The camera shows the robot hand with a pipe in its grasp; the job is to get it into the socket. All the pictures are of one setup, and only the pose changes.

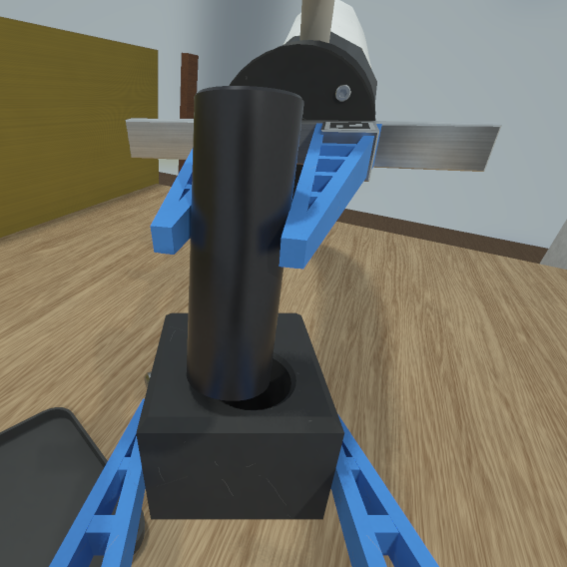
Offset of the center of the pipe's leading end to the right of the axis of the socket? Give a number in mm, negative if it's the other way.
-5.1
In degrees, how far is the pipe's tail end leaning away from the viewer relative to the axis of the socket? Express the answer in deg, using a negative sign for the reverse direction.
9.3

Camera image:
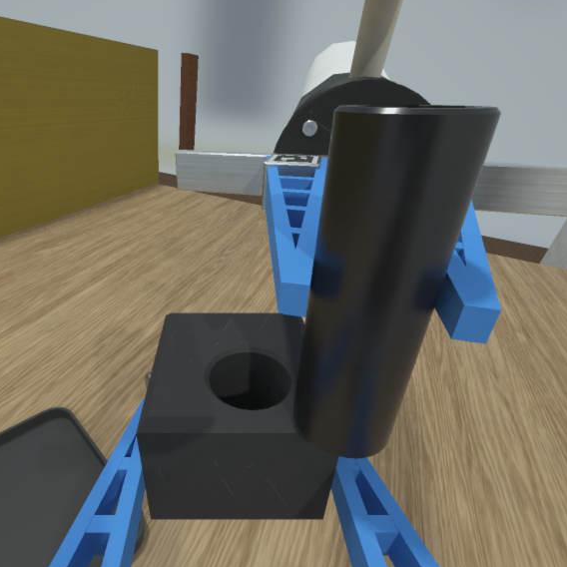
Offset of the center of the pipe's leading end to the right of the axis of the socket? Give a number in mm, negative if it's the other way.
20.4
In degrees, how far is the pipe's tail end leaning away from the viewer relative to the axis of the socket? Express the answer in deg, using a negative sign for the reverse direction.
0.0

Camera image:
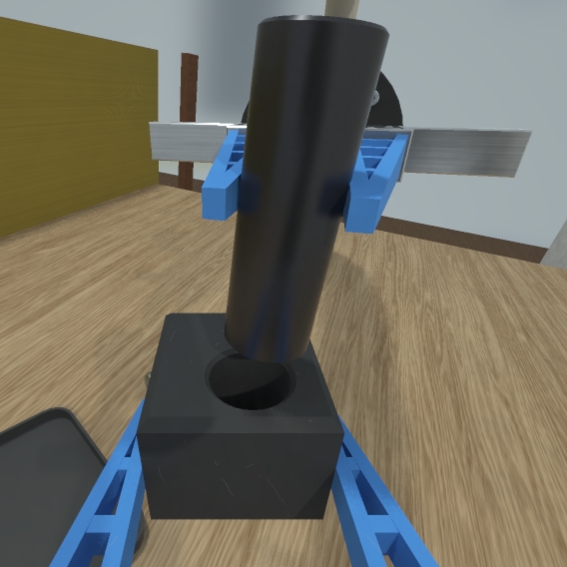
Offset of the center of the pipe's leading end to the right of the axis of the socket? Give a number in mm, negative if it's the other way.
3.1
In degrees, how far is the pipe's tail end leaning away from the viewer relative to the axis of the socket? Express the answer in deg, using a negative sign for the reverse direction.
-0.6

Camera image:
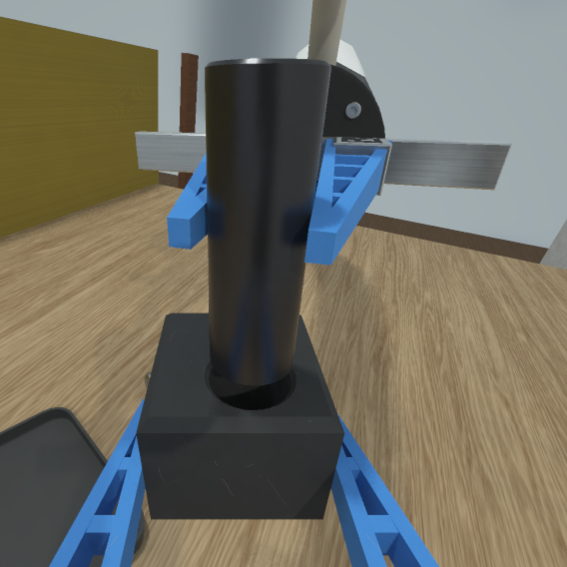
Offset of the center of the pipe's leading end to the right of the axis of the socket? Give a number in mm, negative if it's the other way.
0.1
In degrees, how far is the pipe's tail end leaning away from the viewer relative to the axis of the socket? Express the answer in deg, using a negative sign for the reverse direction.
0.0

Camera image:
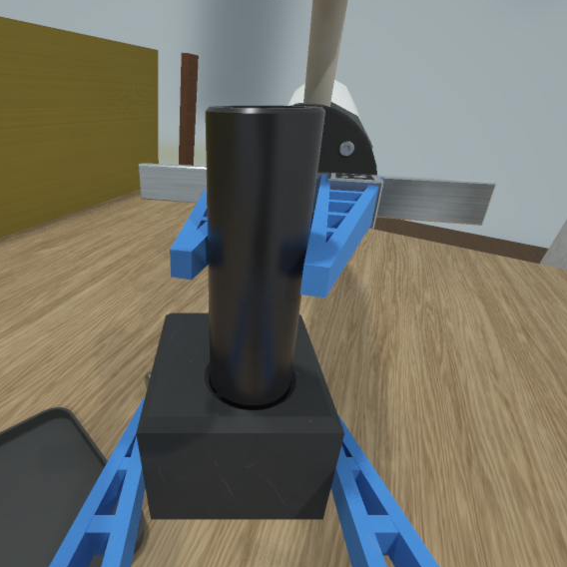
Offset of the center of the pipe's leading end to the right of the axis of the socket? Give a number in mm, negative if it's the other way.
0.0
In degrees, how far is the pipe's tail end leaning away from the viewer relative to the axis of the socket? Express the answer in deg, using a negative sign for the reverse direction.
0.0
